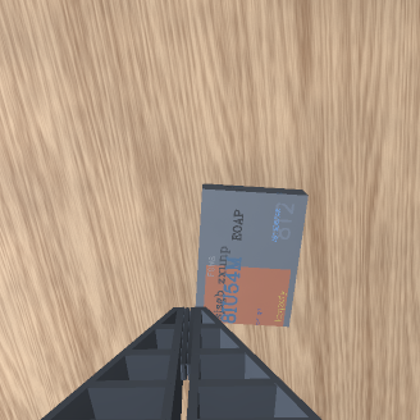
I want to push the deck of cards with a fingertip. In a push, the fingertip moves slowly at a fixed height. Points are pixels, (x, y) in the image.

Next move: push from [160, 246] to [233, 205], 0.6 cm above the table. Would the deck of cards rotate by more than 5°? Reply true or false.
true

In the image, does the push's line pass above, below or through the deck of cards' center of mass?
Above it

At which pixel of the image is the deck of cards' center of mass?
[247, 257]
